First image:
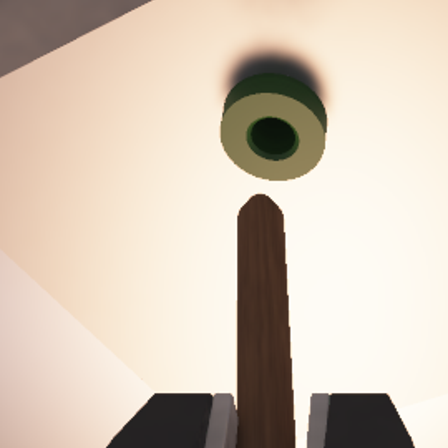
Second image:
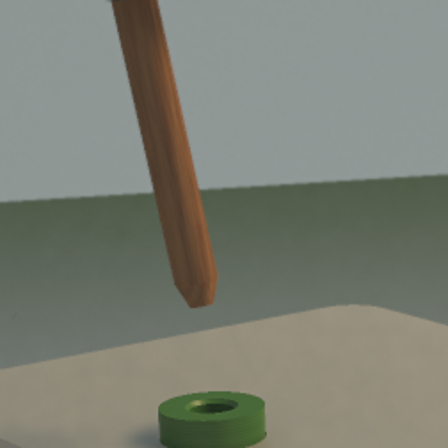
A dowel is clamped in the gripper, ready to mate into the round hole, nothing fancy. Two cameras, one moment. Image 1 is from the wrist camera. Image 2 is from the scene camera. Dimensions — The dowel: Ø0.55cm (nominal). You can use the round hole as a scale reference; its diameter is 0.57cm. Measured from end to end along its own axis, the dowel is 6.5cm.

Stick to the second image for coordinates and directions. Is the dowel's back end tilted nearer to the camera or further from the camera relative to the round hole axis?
further
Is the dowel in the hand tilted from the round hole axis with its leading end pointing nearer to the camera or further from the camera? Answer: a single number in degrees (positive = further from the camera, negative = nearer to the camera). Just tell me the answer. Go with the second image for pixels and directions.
-6
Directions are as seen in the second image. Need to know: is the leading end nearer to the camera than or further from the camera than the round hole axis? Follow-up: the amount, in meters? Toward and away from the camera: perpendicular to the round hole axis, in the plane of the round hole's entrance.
nearer, 0.0003 m
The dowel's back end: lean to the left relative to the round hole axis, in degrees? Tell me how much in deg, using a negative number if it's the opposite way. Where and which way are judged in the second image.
9
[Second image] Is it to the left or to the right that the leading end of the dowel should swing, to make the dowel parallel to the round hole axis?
left
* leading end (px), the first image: [260, 204]
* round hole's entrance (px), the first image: [272, 139]
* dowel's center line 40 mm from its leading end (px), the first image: [265, 435]
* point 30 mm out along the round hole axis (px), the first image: [248, 307]
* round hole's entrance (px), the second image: [211, 405]
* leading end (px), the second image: [201, 305]
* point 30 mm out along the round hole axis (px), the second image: [199, 173]
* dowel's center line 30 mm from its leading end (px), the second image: [149, 67]
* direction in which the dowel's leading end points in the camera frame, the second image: [0.17, 0.96, 0.22]
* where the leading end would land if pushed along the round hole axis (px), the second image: [207, 406]
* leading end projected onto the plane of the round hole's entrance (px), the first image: [270, 135]
